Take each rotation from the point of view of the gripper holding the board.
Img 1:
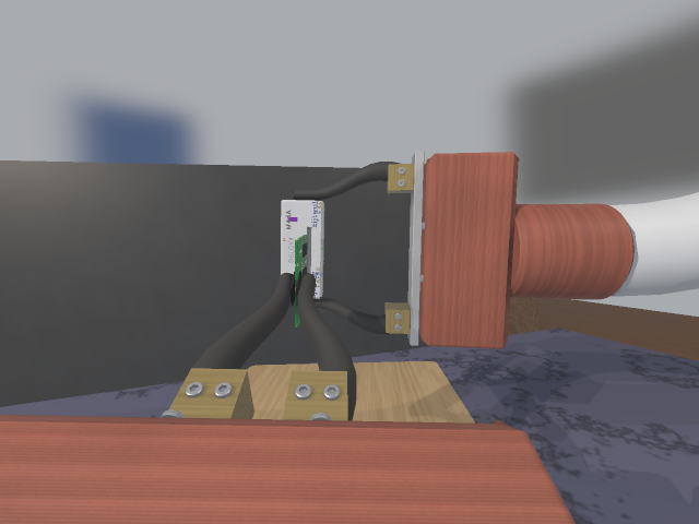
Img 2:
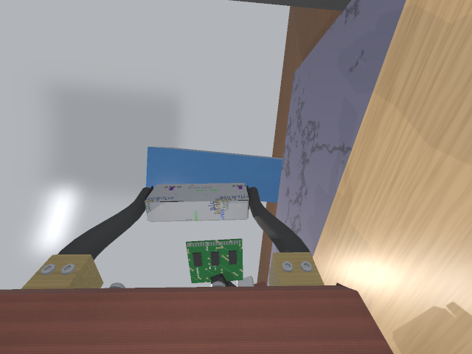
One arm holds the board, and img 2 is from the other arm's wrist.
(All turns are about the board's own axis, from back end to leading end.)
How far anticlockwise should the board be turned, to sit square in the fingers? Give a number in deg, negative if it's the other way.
0
